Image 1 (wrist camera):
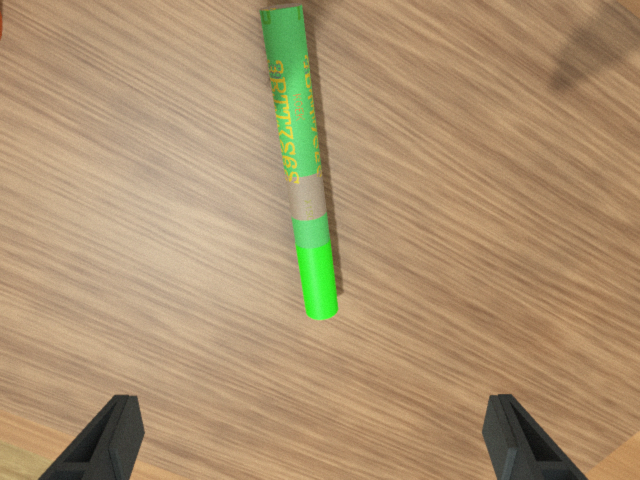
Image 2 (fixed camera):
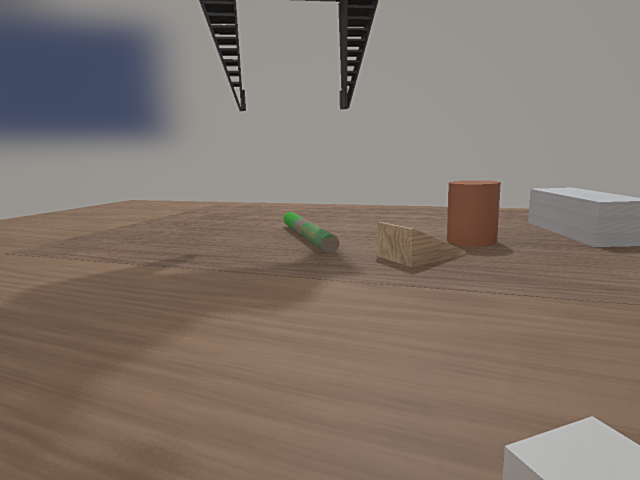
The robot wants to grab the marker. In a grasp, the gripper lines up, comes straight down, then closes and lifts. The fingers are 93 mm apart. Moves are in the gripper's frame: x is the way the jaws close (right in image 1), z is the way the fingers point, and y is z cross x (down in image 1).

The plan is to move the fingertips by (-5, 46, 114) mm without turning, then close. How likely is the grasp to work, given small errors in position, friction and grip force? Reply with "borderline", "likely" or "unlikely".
borderline

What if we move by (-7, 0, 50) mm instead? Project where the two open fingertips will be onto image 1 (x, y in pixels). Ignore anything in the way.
(161, 304) and (428, 304)

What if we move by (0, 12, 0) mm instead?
(148, 444) and (478, 443)

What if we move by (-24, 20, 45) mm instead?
(116, 356) and (376, 356)

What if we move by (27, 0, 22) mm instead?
(250, 359) and (554, 359)

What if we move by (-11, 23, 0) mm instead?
(116, 470) and (436, 469)

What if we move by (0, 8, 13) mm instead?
(156, 399) and (468, 399)
